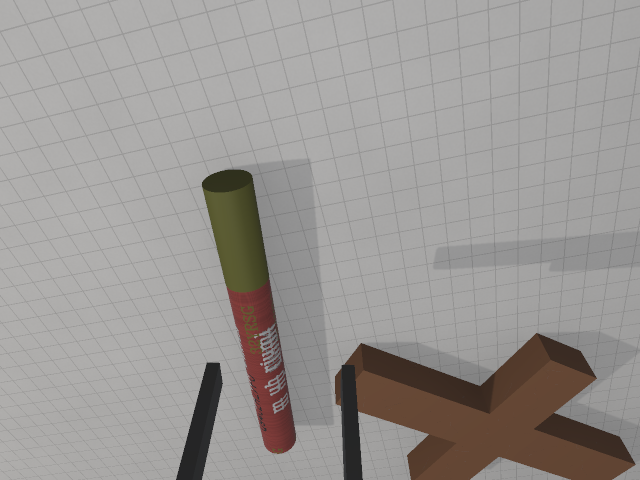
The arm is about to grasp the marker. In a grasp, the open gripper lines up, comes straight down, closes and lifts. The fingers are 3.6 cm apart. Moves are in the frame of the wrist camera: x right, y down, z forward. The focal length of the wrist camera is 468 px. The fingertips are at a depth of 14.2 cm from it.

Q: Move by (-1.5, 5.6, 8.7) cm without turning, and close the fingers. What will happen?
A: It's held firmly, and lifts cleanly.
